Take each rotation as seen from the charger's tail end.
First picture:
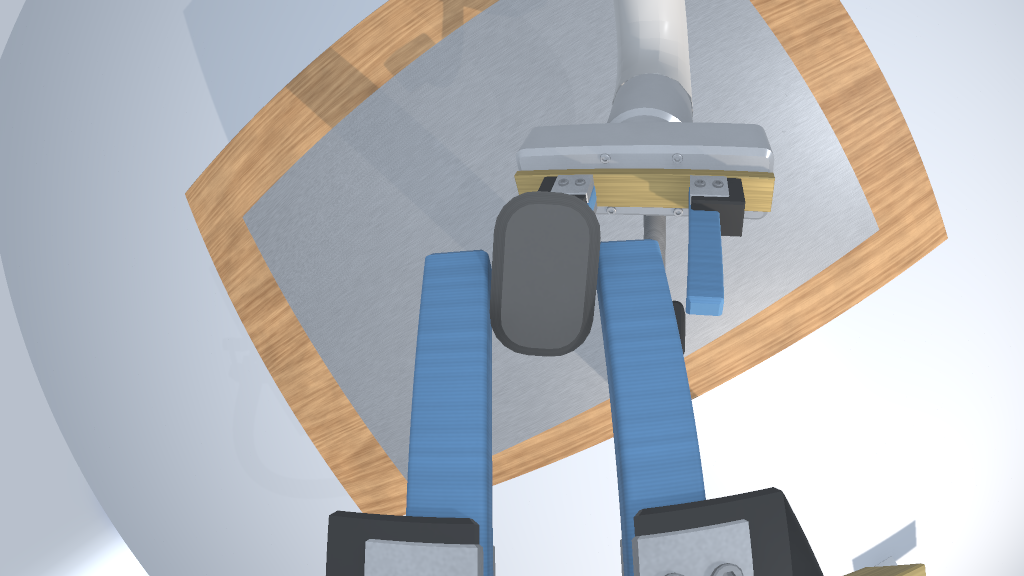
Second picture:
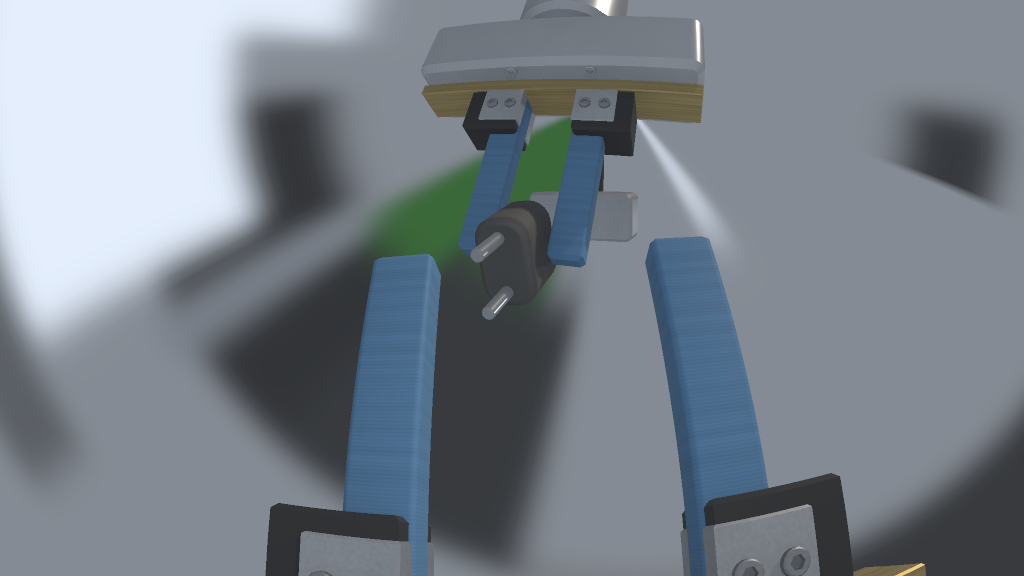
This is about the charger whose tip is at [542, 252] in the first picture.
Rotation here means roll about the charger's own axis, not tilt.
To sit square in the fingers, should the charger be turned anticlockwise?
Yes

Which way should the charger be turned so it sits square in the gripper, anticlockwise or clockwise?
Anticlockwise
